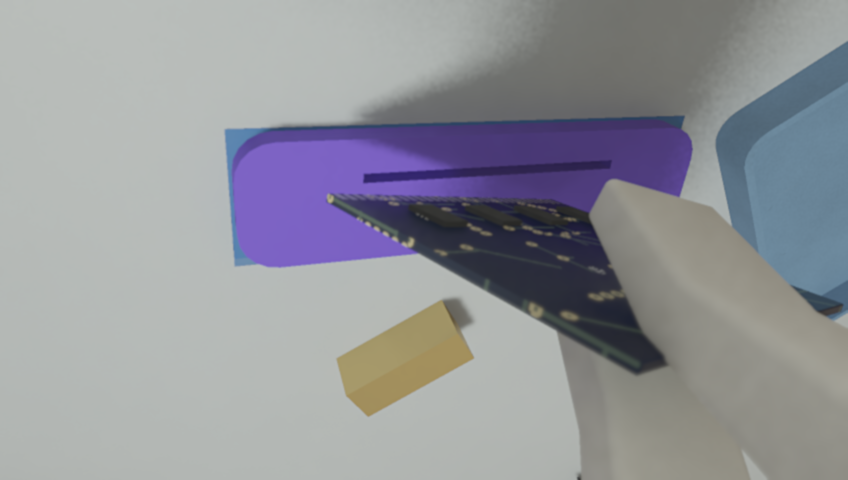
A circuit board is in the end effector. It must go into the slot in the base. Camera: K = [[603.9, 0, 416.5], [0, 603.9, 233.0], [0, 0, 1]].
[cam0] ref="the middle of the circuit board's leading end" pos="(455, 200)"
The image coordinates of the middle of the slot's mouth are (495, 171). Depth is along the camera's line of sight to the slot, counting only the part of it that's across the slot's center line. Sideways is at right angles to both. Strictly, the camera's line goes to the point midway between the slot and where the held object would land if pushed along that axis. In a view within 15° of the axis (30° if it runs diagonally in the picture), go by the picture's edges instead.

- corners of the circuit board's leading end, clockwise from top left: (332, 193), (548, 198), (546, 205), (330, 201)
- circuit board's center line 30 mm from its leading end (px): (567, 247)
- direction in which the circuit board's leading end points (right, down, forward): [-0.61, -0.32, 0.73]
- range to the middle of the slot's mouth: 14.5 cm
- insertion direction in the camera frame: [-0.31, -0.46, 0.83]
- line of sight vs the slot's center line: 34°
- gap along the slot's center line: 12.2 mm
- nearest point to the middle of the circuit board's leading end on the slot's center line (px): (519, 191)
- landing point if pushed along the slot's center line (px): (436, 177)
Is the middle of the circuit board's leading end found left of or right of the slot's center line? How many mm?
left, 10.8 mm
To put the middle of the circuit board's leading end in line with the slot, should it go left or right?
right
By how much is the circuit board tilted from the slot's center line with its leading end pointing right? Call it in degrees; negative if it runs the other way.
-17
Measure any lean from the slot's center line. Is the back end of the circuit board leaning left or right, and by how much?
Right, 17°
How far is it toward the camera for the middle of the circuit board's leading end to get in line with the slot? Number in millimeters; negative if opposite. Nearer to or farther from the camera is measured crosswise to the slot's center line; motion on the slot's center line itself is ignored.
-10.3
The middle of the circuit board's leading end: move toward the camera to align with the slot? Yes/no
no
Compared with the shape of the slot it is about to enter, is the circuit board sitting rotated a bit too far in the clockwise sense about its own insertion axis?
Yes
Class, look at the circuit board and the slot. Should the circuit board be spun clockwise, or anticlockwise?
anticlockwise
